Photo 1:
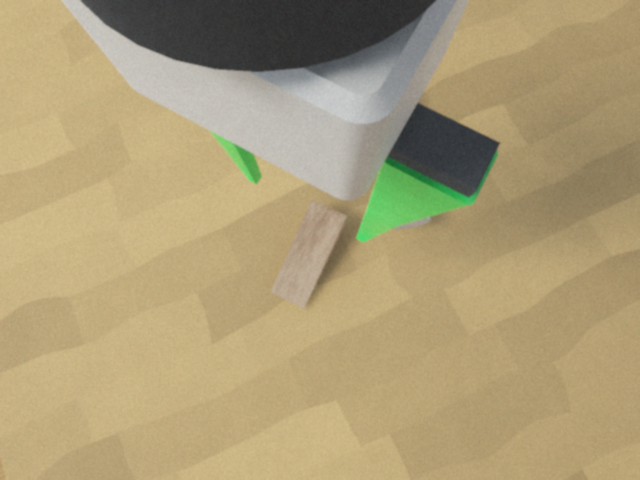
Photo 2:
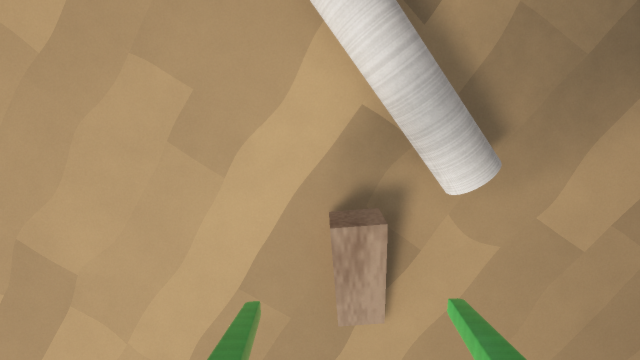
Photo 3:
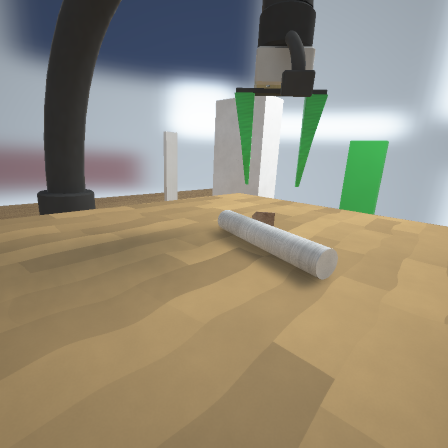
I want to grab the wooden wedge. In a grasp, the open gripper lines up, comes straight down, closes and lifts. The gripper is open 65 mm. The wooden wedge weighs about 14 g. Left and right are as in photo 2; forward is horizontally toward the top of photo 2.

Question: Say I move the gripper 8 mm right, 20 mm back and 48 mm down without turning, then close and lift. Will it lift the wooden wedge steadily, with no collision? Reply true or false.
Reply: true

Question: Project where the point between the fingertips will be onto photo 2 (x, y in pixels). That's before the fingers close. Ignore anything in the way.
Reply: [358, 282]

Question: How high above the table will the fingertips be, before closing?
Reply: 11 mm

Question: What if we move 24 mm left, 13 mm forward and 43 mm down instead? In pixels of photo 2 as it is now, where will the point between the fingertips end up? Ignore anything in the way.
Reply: [295, 226]

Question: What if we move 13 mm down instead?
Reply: [350, 285]
